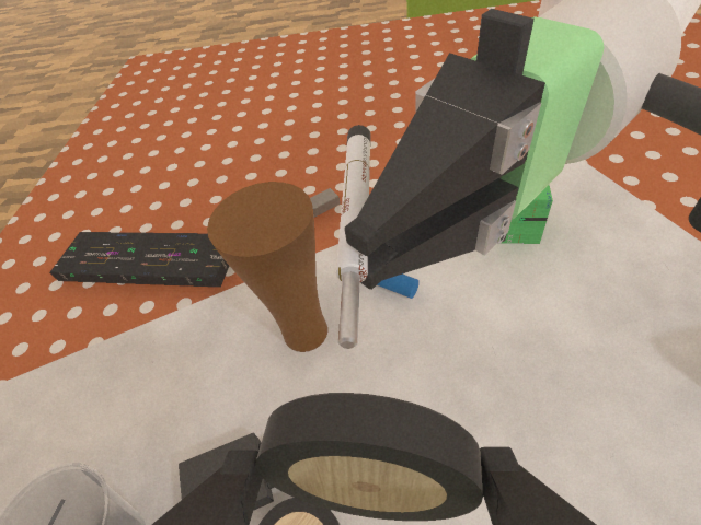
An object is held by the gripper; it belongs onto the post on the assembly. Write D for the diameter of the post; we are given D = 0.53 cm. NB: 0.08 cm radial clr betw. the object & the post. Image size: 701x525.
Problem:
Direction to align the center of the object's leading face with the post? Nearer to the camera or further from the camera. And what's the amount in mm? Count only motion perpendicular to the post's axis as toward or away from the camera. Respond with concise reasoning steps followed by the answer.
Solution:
Leading end at (370, 442), post at (347, 345)
Gap along the axis ≈ 22.4 mm
Pushed straight on, it lands at (371, 360)
Its miss has a component of 14.1 px further from the camera
Scale that way ≈ 1.9 px/mm
Offset = 14.1 / 1.9 = 7.4 mm
So: nearer, 7.4 mm

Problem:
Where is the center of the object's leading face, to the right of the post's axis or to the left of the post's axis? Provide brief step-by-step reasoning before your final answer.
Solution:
Leading end at (370, 442), post at (347, 345)
Gap along the axis ≈ 22.4 mm
Pushed straight on, it lands at (371, 360)
Its miss has a component of 24.5 px to the right
Scale that way ≈ 3.68 px/mm
Offset = 24.5 / 3.68 = 6.7 mm
So: right

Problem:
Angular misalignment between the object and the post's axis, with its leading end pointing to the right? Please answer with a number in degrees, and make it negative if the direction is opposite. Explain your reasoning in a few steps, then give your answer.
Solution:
Leading end at (370, 442)
10 mm back along its center line: (365, 486)
If it were straight, that would be at (370, 487)
The difference has a component of 4.4 px to the left
At about 4.41 px/mm, that's 4.4 / 4.41 = 1.0 mm
Its back end leans asin(1.0 / 10) = 6° that way, so its leading end points to the right
So: 6

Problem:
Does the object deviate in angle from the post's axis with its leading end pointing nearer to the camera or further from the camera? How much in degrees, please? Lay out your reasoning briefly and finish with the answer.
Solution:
If it were straight, the object would be seen about 70° from end-on
It's seen about 69° from end-on
Its back end leans 70 - 69 = 1° nearer to the camera, so its leading end points further from the camera
So: further, 1°
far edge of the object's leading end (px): (367, 476)
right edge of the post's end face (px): (354, 345)
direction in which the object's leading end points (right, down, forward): [0.14, -0.72, 0.68]
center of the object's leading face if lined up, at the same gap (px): (343, 429)
